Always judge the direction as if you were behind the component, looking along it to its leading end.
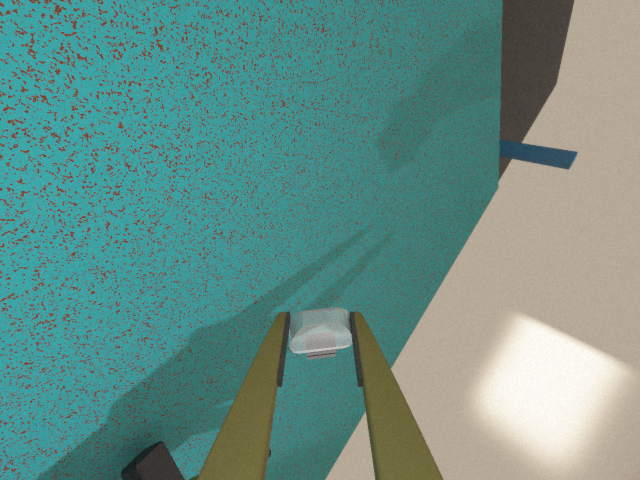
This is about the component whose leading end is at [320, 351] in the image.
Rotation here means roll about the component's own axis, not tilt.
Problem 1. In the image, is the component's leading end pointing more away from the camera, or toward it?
Away
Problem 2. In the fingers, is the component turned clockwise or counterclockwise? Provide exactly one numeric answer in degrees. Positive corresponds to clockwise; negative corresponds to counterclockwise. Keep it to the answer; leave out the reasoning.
-7
